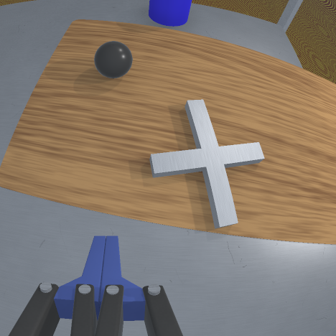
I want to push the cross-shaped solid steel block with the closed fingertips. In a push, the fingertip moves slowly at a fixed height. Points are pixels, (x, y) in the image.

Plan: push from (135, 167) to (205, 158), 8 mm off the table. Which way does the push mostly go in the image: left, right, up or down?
right

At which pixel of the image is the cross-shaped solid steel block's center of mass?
(210, 158)

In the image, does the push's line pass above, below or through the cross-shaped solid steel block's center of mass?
Through it

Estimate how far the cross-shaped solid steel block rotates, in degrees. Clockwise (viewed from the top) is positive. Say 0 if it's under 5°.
0
